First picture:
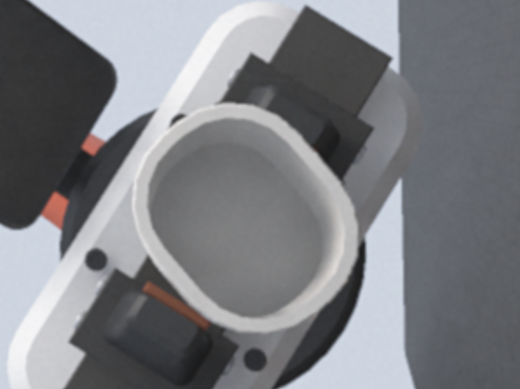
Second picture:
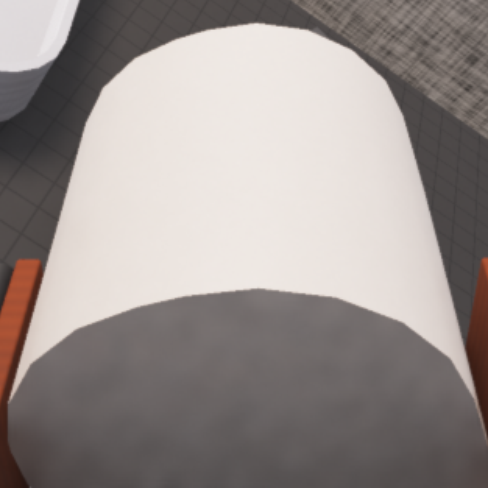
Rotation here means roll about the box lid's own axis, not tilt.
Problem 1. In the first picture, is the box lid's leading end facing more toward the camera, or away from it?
Toward

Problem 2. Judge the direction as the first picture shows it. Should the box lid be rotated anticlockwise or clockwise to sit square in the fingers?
Anticlockwise

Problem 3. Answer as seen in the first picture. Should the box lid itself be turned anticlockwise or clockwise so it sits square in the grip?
Anticlockwise

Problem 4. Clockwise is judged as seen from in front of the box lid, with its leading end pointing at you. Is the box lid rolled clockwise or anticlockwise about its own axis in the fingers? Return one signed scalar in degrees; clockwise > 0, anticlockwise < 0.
17.4
